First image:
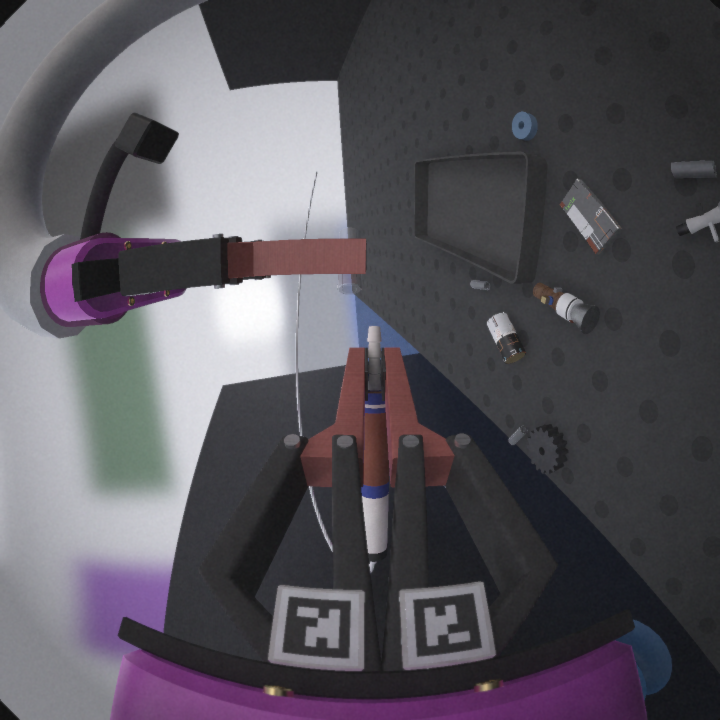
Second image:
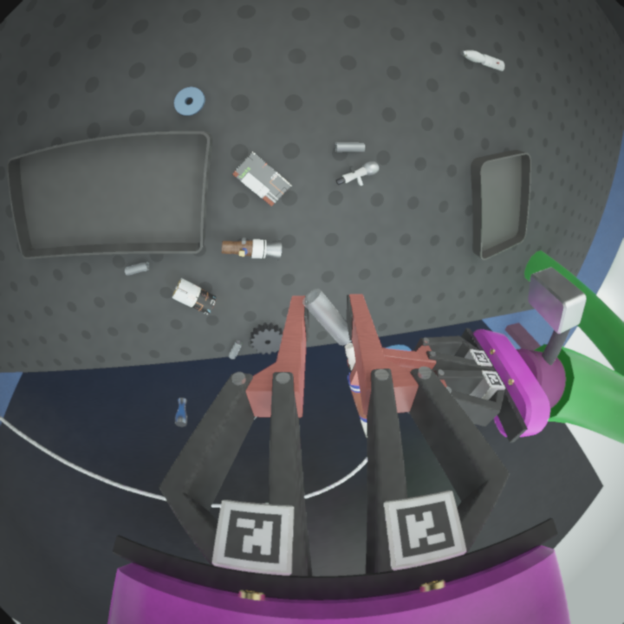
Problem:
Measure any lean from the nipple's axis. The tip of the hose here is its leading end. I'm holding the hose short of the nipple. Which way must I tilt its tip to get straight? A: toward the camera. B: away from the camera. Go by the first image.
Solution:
B
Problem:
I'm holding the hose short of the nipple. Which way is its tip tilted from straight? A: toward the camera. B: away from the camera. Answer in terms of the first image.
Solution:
A
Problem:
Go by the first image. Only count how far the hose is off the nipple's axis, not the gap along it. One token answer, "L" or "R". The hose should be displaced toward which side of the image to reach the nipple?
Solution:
R
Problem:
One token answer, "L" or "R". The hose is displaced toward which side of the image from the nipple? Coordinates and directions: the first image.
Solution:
L
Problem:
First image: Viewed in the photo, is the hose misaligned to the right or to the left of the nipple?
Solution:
Left
